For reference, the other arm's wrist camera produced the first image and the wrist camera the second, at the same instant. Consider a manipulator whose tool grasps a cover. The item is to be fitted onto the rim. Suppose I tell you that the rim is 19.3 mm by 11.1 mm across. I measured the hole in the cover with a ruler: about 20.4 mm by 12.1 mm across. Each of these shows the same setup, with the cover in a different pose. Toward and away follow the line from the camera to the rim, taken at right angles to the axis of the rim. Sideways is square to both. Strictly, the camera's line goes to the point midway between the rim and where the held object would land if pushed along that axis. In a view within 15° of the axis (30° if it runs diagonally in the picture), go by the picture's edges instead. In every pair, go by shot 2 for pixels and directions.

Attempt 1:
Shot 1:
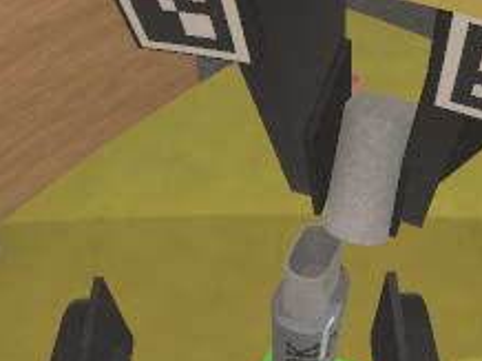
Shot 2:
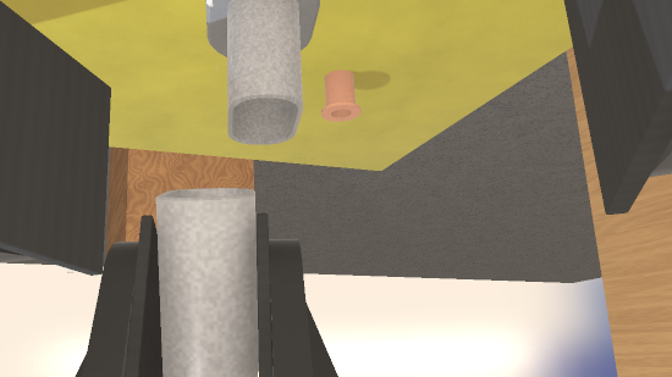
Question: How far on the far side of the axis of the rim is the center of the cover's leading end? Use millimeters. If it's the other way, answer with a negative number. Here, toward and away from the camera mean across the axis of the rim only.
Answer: 4

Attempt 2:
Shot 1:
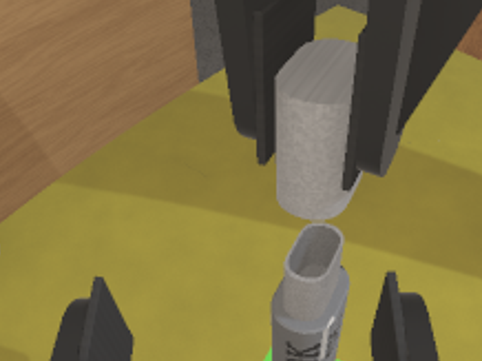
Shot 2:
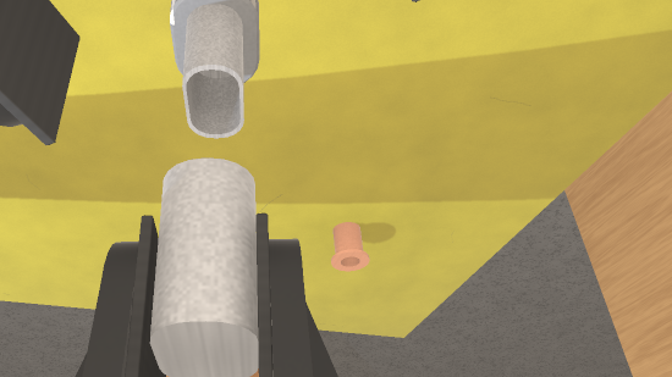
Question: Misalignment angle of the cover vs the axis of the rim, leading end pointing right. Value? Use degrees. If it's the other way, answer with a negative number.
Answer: 0
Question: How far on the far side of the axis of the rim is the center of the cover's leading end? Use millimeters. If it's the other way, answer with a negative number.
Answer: 0

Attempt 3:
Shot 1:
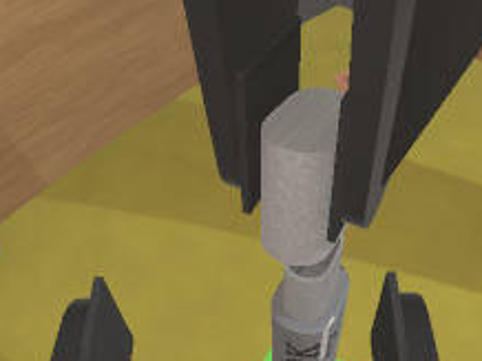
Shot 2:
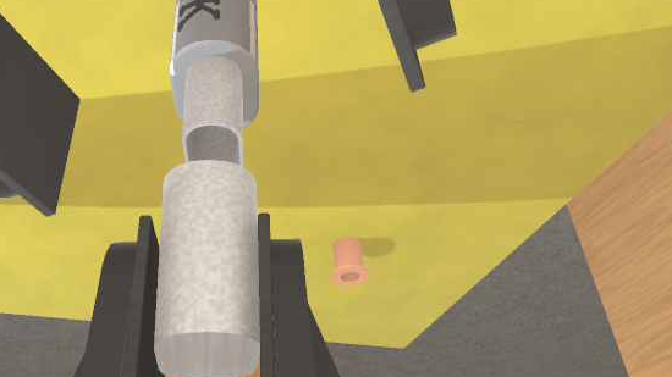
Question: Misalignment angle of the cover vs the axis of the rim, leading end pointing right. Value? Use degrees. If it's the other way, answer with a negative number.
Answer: -1
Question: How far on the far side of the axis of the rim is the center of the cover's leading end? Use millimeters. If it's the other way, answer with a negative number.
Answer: -7

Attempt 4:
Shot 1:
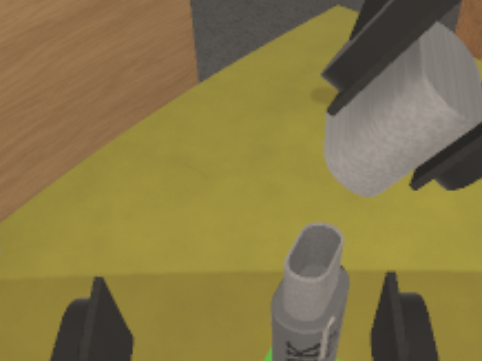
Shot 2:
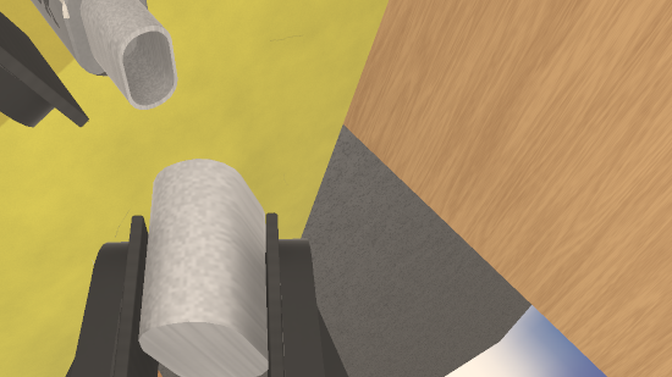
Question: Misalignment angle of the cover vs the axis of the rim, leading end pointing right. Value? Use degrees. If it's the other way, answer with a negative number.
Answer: 31
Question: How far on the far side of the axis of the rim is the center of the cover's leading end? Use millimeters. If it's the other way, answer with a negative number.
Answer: 1

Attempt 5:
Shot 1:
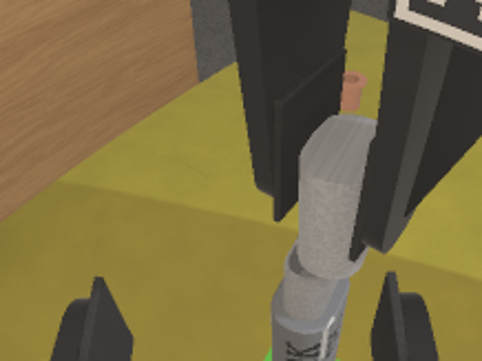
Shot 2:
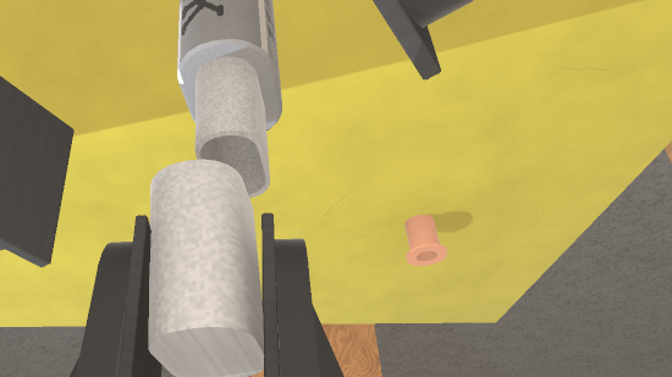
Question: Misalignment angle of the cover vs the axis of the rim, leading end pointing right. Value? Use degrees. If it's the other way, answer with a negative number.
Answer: -2
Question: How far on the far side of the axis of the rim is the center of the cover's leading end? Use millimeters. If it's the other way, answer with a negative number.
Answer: 1
